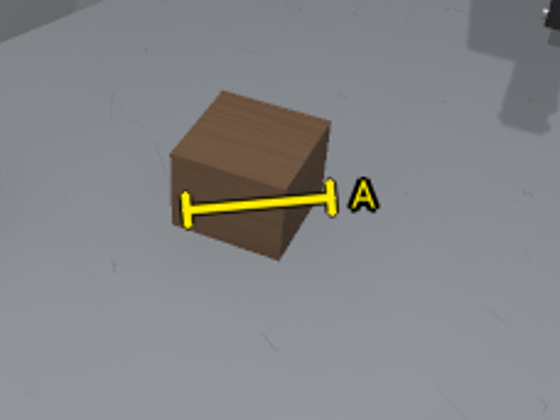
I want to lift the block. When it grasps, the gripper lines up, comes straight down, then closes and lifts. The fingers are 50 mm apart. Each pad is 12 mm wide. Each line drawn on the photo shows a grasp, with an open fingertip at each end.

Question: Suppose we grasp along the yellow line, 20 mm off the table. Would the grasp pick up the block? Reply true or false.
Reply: false
